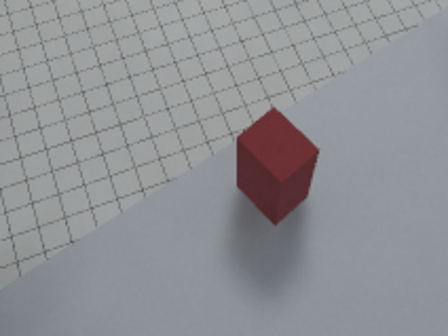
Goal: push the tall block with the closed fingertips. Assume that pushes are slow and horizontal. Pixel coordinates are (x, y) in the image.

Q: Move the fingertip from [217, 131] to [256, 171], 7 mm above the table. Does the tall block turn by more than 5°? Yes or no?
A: No
